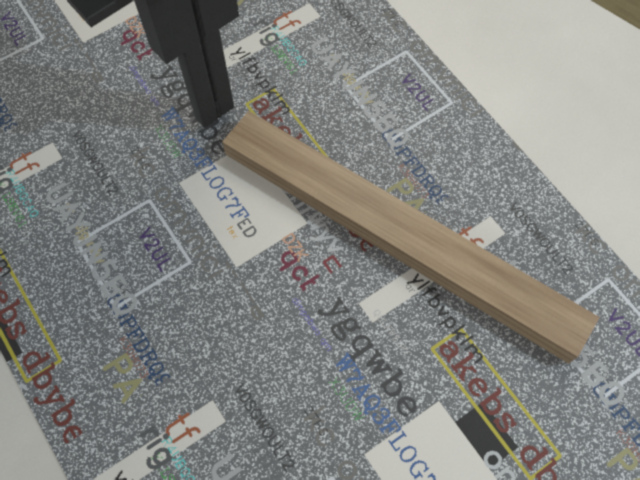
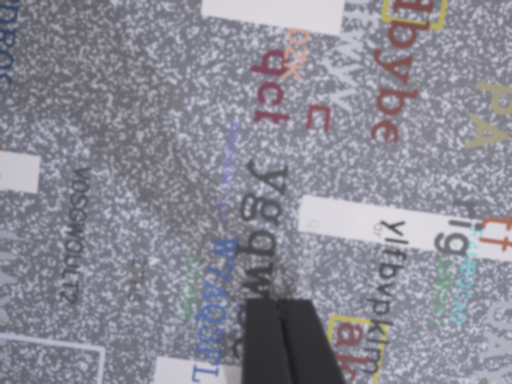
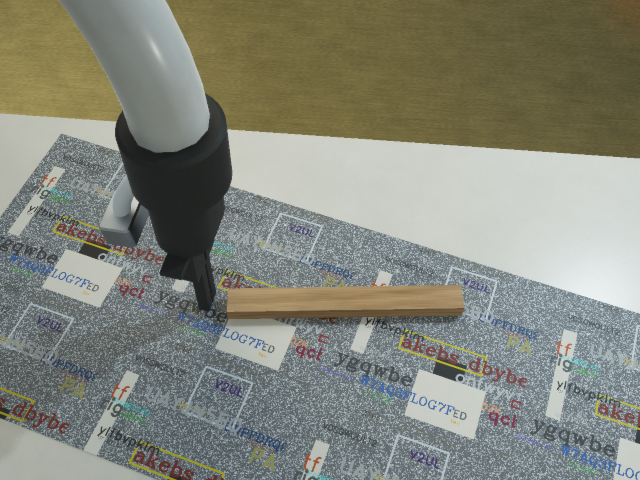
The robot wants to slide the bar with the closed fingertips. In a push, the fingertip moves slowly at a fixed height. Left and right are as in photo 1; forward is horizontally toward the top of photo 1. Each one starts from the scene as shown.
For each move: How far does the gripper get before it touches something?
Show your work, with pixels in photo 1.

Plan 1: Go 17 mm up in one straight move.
Path of the gripper's tip: [214, 112] to [210, 95]
Height above the table: 6 mm to 23 mm
Nothing is in the way.
Answer: All the way

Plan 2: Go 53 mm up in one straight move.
Path of the gripper's tip: [214, 112] to [201, 55]
Height above the table: 6 mm to 59 mm
Nothing is in the way.
Answer: All the way
